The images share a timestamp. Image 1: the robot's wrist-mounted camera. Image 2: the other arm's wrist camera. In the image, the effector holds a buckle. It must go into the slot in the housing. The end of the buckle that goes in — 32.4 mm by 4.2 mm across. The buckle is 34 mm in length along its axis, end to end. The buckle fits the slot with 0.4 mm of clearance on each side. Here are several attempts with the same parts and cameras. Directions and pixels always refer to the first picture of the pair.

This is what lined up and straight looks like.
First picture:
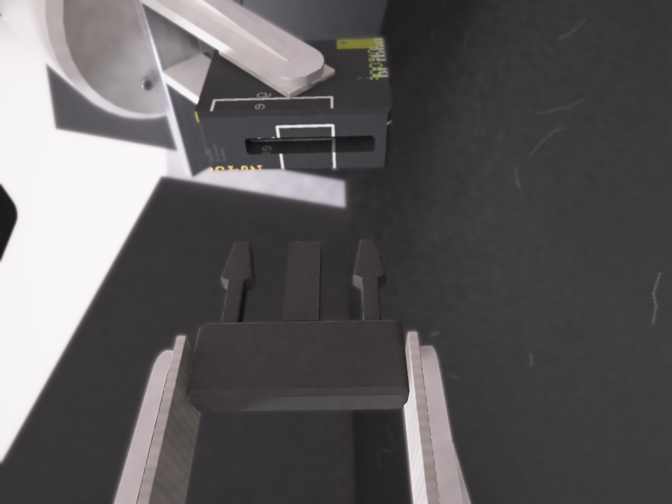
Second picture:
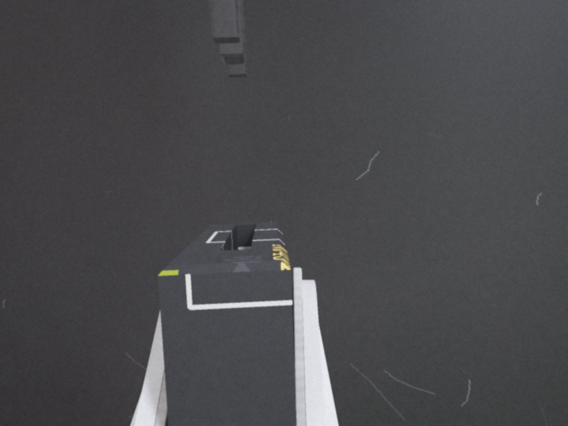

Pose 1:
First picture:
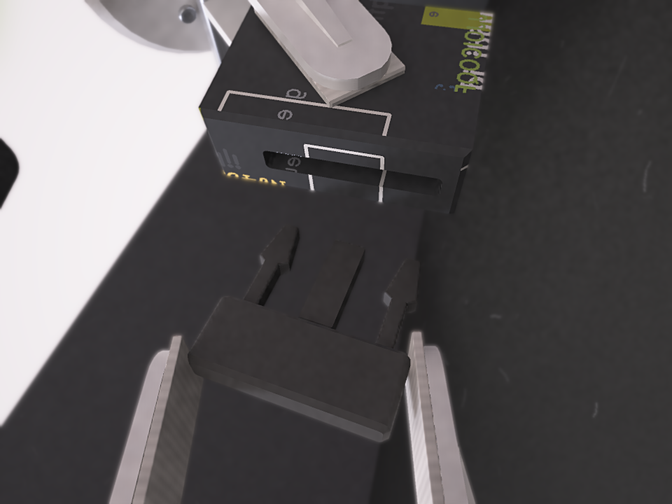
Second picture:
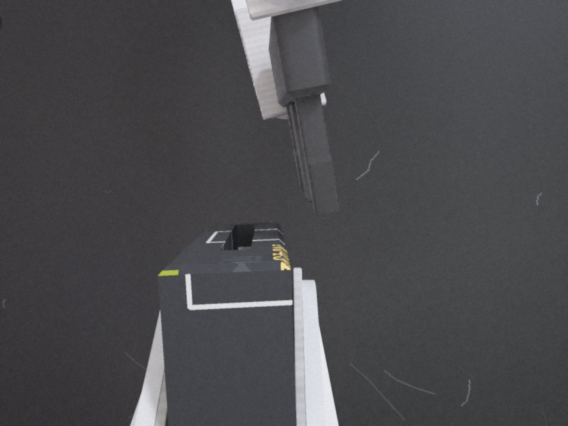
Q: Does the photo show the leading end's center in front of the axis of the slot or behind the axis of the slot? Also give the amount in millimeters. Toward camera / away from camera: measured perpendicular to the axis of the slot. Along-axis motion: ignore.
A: Behind, 15.5 mm

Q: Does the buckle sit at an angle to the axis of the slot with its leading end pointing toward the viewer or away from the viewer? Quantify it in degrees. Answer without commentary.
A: Away, 7 degrees

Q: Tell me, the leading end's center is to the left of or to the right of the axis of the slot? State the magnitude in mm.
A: Right, 4.1 mm

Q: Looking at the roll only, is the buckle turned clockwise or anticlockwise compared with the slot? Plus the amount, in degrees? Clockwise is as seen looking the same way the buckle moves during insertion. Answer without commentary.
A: 0 degrees

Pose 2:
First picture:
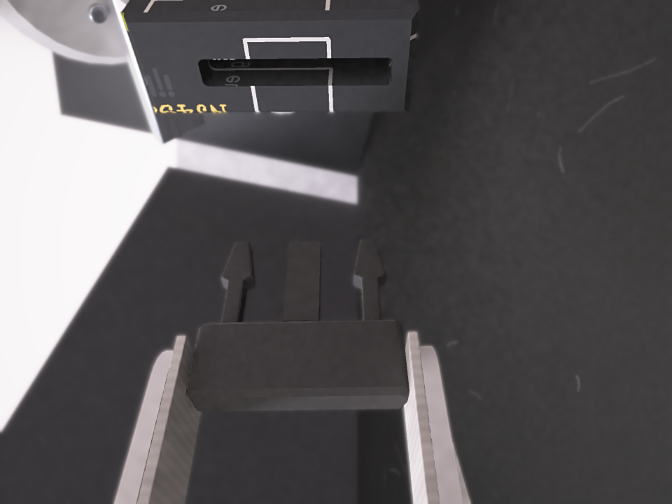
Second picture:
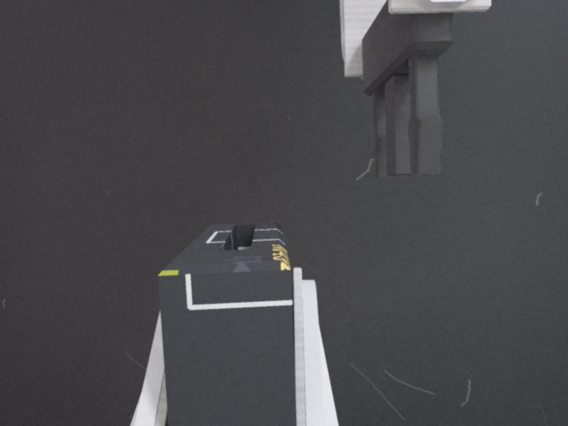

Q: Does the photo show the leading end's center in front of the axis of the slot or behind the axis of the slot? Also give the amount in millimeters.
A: Behind, 32.8 mm

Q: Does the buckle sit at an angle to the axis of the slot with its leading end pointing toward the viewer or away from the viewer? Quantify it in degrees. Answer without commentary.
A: 0 degrees

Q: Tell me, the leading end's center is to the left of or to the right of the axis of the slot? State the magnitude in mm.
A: Right, 5.9 mm

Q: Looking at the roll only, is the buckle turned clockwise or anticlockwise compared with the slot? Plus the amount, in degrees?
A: 0 degrees

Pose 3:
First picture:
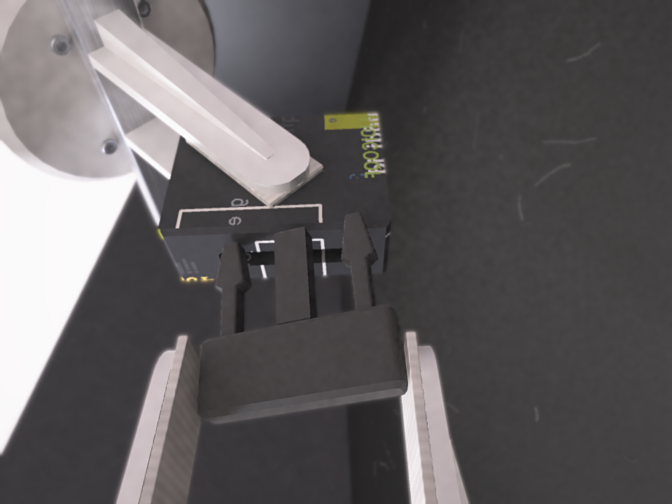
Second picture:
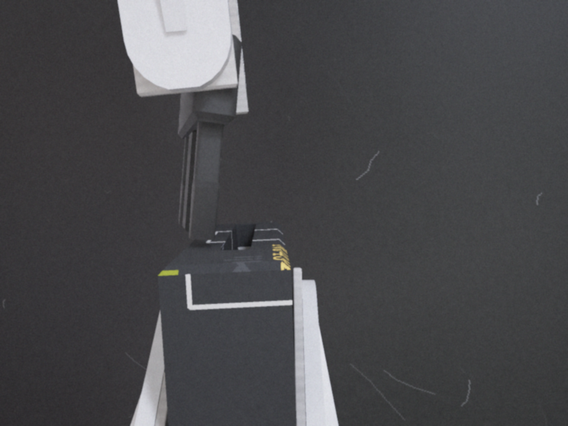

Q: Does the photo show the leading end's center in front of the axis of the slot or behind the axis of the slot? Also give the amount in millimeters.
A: In front, 9.6 mm

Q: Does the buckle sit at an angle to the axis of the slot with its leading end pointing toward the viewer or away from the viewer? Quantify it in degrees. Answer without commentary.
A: Toward, 7 degrees

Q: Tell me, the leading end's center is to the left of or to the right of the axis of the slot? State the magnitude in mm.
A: Left, 0.8 mm

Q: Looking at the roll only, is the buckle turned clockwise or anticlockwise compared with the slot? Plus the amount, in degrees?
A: Anticlockwise, 16 degrees
